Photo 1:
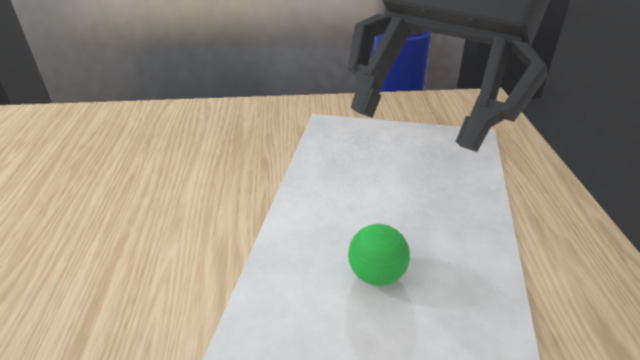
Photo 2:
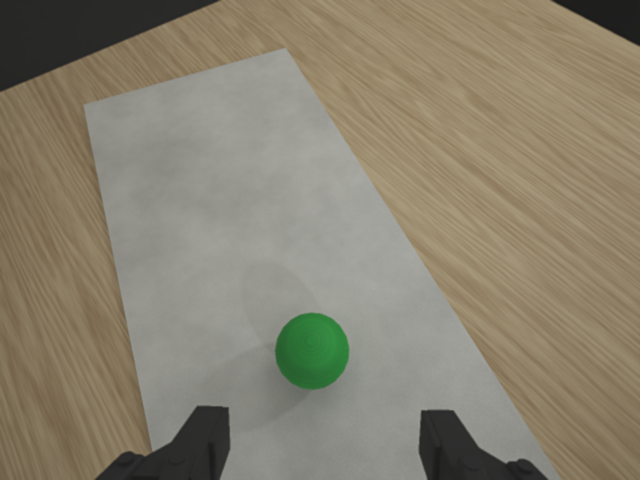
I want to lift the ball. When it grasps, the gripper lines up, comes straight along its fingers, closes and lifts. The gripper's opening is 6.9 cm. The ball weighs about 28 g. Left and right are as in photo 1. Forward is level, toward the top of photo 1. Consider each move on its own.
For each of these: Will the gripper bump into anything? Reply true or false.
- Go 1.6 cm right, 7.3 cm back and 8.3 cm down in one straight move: true
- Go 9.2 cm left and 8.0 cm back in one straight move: false
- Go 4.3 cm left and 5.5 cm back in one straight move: false
